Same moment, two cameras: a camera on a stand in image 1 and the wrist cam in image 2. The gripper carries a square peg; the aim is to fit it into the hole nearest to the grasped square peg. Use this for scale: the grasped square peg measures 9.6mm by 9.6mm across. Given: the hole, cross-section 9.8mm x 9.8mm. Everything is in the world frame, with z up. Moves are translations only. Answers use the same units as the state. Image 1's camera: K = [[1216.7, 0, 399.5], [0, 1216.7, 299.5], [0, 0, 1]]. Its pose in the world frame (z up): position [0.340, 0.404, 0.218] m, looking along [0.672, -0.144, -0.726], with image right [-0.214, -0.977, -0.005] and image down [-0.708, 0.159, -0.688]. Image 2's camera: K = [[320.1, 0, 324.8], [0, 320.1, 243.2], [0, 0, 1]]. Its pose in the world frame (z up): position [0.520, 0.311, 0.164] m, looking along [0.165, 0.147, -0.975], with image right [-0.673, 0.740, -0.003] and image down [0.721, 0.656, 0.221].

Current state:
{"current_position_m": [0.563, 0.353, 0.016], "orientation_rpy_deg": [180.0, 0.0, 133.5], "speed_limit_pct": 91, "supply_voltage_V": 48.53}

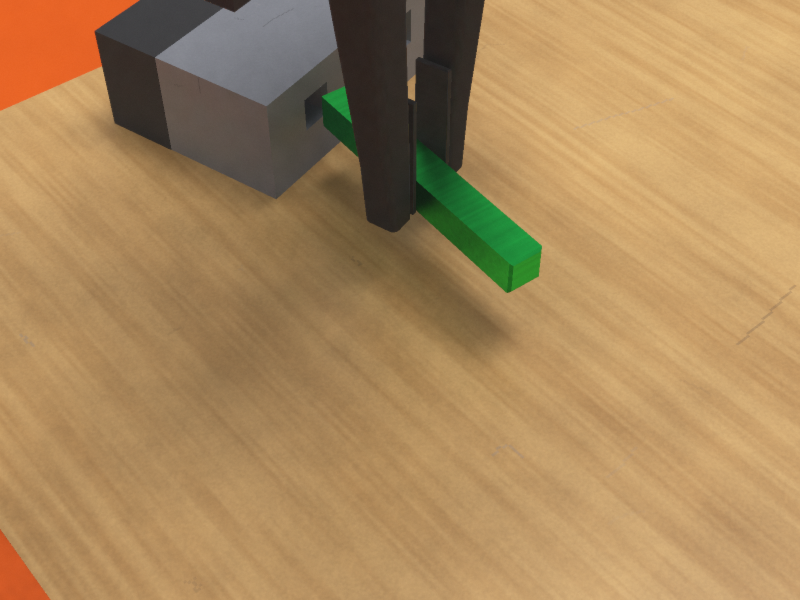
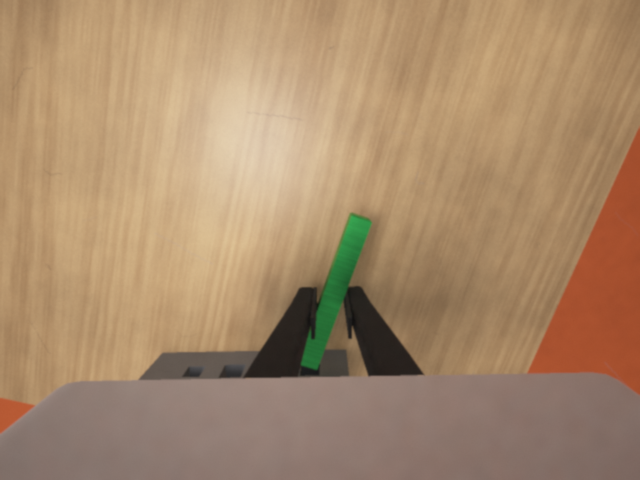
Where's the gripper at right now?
[0.563, 0.353, 0.016]
